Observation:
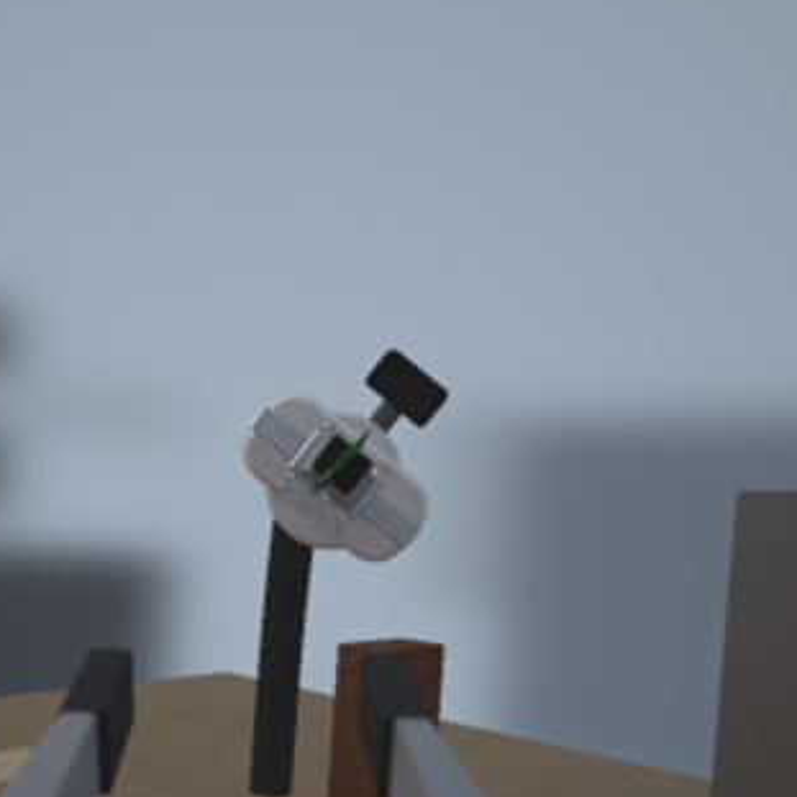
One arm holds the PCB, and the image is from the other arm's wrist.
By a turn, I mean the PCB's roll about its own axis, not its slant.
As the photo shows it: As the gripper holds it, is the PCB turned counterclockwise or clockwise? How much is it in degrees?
Clockwise, 6°
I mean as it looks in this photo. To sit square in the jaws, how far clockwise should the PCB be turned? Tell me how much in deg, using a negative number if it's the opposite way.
-6
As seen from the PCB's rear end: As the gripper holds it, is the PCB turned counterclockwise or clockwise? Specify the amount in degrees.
Counterclockwise, 6°
